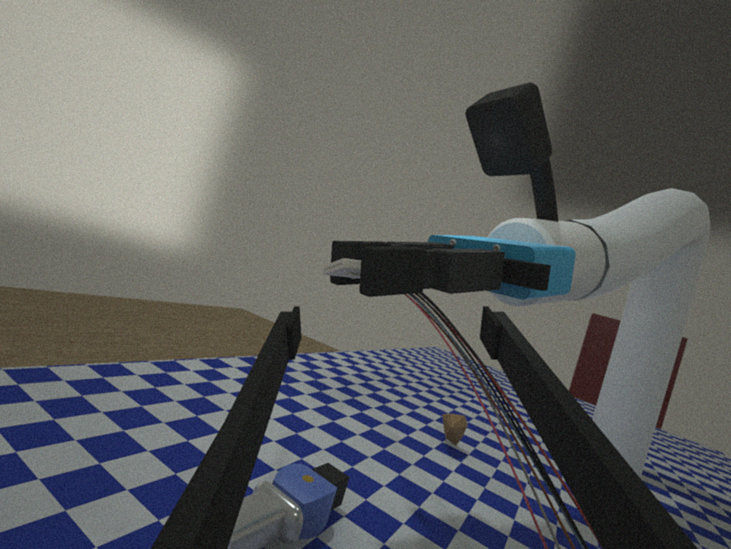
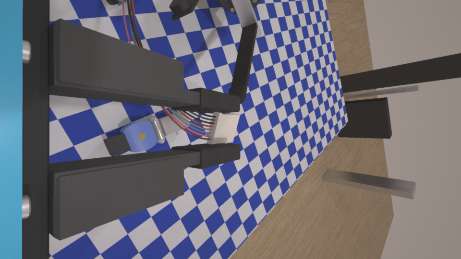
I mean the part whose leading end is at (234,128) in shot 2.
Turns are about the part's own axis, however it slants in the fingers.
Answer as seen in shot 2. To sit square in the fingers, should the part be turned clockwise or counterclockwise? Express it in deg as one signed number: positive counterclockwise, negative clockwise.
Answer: 19.5
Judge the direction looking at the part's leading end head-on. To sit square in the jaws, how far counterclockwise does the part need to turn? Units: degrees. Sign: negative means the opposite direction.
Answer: -19.5
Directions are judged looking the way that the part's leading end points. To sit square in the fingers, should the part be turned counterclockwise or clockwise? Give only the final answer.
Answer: counterclockwise
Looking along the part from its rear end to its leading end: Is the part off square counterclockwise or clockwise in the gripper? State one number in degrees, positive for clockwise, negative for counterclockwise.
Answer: 19.5
